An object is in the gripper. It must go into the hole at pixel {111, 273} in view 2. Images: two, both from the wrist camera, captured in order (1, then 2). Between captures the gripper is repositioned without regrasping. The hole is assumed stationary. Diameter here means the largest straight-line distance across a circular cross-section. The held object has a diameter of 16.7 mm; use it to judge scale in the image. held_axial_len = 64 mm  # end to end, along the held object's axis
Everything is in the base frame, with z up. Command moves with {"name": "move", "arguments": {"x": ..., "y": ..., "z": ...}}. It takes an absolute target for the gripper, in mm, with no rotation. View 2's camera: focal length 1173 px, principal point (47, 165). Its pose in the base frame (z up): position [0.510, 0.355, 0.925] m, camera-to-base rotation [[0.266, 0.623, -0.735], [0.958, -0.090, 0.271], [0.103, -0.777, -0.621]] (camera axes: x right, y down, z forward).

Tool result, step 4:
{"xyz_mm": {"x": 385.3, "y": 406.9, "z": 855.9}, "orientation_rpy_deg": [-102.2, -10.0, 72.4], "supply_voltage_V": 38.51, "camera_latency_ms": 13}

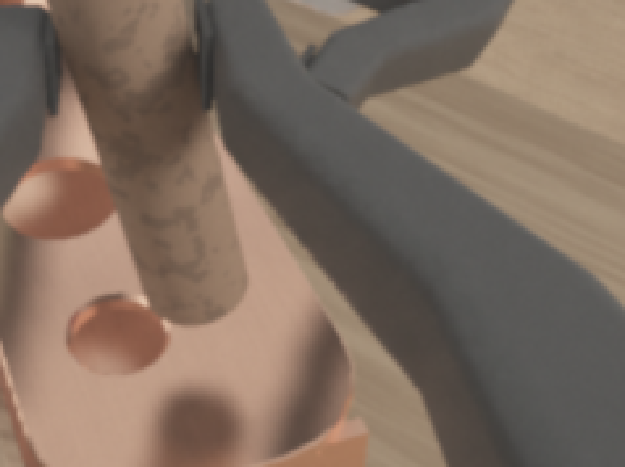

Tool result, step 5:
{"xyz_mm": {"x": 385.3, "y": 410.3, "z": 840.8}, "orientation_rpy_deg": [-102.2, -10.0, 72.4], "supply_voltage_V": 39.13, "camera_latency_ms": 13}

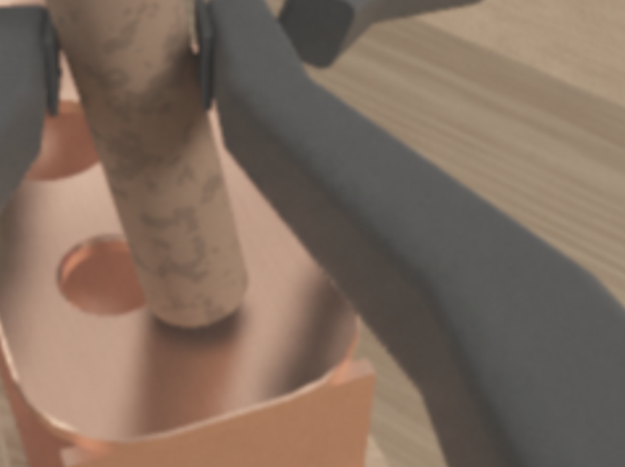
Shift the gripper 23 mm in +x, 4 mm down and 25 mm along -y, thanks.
{"name": "move", "arguments": {"x": 408.3, "y": 385.3, "z": 836.8}}
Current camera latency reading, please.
13 ms
